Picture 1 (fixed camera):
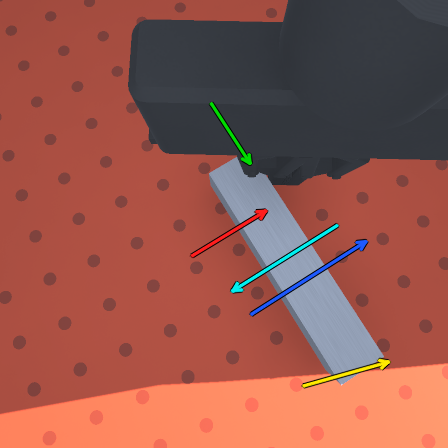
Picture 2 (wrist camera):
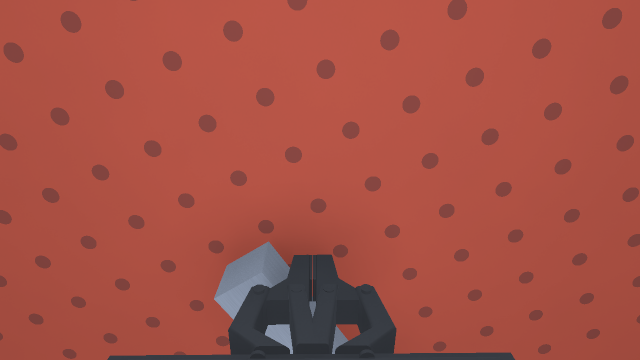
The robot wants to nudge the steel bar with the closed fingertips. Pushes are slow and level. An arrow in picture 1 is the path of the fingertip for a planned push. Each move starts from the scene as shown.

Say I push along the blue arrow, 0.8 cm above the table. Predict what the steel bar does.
It slides, and turns counterclockwise by about 55° (seen from above).

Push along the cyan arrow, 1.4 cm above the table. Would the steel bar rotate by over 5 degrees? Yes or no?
Yes

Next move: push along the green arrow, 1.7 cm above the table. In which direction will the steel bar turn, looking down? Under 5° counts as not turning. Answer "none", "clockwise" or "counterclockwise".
none
